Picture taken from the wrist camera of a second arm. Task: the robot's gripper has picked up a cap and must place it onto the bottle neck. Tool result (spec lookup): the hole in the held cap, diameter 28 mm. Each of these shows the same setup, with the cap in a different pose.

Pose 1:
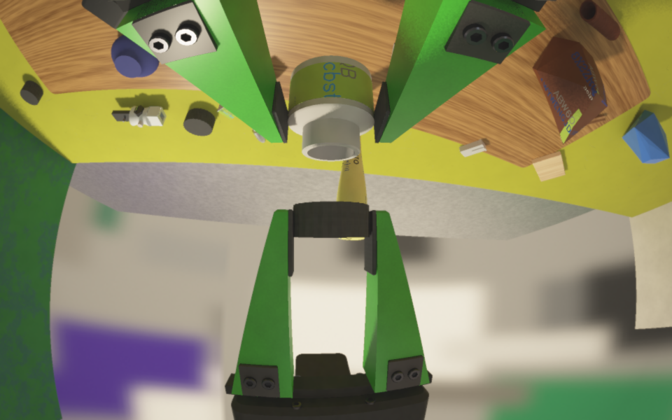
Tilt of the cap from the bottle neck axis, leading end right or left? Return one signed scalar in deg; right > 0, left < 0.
0
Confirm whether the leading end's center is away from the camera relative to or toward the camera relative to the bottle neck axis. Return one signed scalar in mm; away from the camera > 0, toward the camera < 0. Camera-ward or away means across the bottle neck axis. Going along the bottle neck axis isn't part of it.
0.0
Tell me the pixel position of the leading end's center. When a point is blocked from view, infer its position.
(331,205)
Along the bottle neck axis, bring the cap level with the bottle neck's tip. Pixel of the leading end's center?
(331,153)
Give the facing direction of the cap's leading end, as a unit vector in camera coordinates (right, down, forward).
[0.00, -1.00, 0.09]

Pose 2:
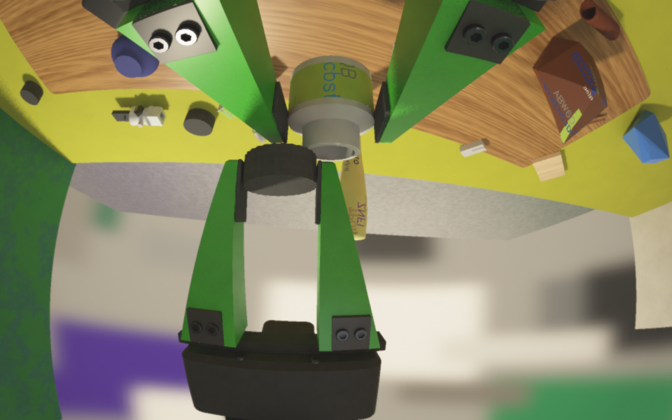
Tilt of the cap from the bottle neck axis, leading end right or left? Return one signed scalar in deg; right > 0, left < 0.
-2
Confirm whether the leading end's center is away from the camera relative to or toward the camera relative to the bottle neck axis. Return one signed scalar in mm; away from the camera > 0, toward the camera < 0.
2.8
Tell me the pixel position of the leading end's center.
(280,158)
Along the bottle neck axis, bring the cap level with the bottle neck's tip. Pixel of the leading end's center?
(280,154)
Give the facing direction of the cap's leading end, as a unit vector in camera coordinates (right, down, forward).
[-0.05, -0.98, 0.18]
